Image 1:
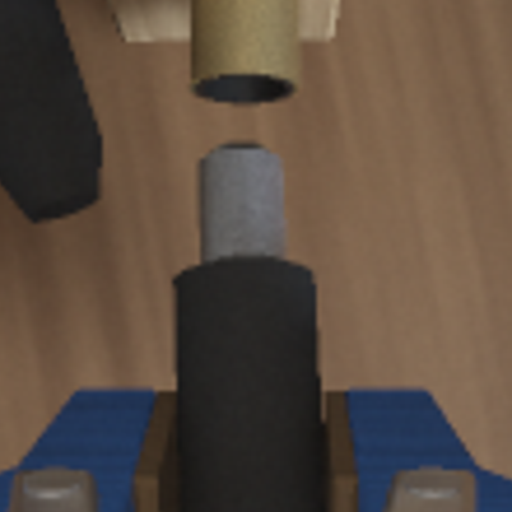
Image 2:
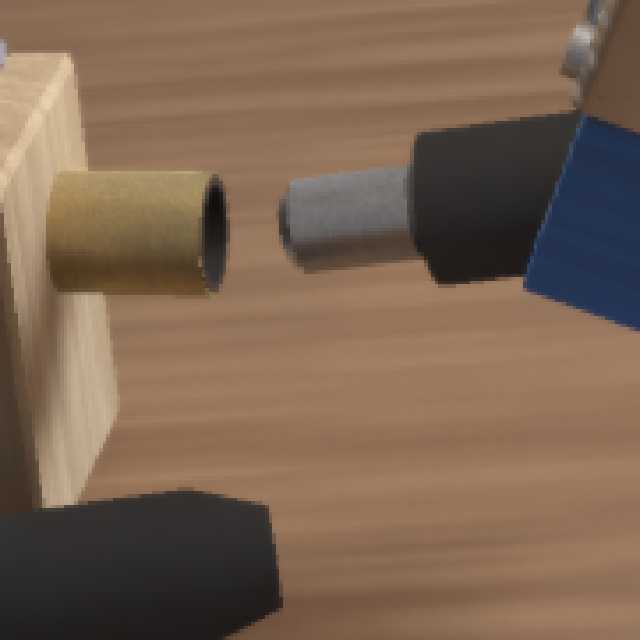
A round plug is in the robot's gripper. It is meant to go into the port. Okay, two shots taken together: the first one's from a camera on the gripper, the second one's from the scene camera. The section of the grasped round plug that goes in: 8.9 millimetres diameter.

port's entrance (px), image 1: (244, 89)
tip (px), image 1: (239, 152)
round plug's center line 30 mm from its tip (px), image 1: (250, 434)
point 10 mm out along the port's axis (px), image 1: (244, 178)
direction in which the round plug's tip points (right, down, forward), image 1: [-0.04, -0.99, 0.11]
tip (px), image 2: (287, 228)
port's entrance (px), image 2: (214, 234)
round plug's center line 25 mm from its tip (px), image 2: (547, 193)
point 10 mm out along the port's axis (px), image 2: (317, 236)
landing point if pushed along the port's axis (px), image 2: (212, 227)
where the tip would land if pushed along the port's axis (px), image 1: (239, 86)
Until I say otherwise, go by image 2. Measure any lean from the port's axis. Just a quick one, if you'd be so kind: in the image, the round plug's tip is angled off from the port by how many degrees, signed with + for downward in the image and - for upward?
+8°
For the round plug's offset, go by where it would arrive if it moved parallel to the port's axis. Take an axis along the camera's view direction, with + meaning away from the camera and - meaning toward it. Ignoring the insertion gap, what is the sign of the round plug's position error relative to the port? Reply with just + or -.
-
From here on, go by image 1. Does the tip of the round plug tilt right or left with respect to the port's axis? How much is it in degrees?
left, 2°
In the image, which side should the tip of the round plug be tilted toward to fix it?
Right
